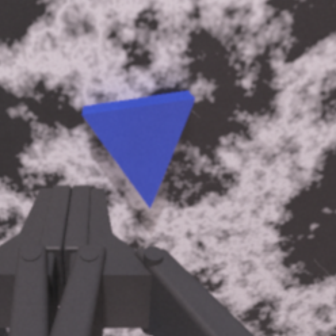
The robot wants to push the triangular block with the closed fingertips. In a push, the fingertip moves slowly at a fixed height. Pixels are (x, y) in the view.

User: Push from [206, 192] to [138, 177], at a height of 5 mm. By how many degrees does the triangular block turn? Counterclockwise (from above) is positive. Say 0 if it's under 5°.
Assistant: -31
